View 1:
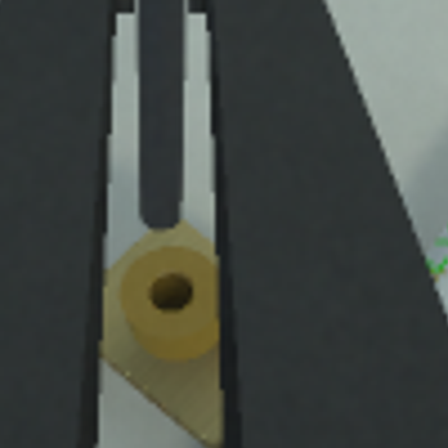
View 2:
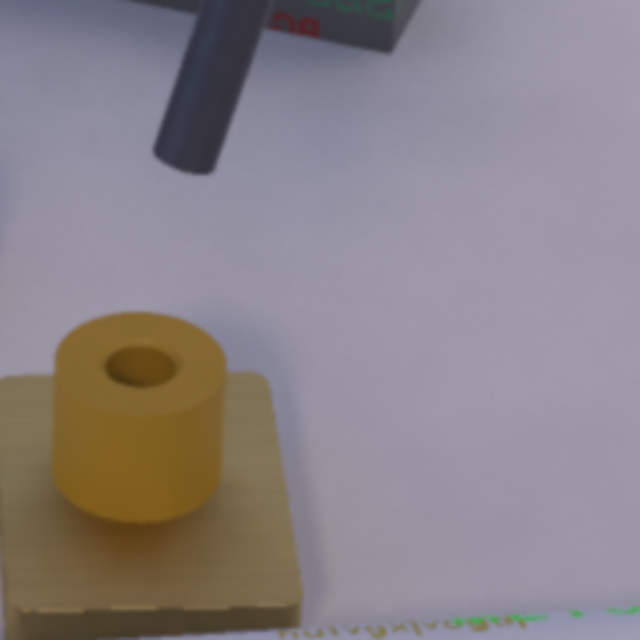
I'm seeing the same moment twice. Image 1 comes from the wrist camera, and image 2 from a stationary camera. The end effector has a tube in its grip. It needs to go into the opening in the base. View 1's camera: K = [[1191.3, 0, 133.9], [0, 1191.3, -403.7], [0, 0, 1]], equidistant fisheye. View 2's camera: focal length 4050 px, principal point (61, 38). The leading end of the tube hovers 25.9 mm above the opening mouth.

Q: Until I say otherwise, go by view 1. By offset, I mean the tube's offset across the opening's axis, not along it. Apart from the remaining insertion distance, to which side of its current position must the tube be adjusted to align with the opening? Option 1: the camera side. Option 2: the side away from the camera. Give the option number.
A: 1
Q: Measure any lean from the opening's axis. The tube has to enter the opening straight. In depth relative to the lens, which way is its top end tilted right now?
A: Away from the lens
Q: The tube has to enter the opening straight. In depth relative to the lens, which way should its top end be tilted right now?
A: Toward the lens
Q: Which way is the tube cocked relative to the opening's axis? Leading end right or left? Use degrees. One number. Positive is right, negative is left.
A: -9
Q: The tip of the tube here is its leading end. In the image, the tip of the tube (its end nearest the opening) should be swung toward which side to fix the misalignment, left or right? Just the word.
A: right
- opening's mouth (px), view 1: (171, 291)
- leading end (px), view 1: (161, 215)
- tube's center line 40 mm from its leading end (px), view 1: (161, 51)
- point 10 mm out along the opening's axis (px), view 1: (166, 273)
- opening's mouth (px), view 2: (140, 362)
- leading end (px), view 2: (183, 158)
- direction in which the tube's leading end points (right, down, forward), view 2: [-0.29, 0.88, 0.38]
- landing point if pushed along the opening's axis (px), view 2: (175, 344)
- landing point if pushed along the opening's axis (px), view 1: (173, 266)
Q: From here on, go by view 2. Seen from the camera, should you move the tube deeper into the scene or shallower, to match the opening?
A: Shallower
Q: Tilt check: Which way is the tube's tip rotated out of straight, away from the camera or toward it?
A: The tip is rotated 9° toward the camera.
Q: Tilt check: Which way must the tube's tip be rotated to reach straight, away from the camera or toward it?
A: The tip must be rotated 9° away from the camera.
